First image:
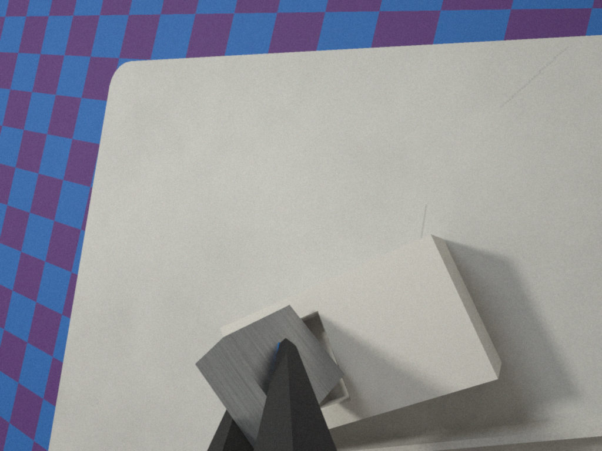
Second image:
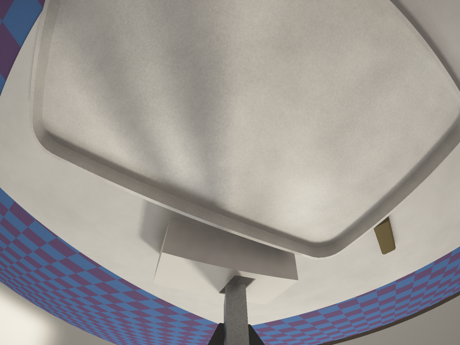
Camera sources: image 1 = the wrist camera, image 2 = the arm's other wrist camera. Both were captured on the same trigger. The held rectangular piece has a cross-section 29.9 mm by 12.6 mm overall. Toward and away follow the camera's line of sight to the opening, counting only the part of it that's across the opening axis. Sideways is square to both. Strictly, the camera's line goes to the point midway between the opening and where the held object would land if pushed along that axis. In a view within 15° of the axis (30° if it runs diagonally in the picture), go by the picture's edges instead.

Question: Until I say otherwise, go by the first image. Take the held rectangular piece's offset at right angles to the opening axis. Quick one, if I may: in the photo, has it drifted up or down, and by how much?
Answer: Up, 5 mm

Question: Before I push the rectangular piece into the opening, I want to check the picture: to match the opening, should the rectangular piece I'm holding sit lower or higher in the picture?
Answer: lower

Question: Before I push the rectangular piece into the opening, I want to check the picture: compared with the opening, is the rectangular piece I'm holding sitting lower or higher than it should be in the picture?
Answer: higher

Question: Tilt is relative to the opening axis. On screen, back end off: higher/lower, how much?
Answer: Lower, 8°

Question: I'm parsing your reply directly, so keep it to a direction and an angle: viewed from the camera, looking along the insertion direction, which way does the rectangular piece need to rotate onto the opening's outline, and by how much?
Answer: clockwise 17°
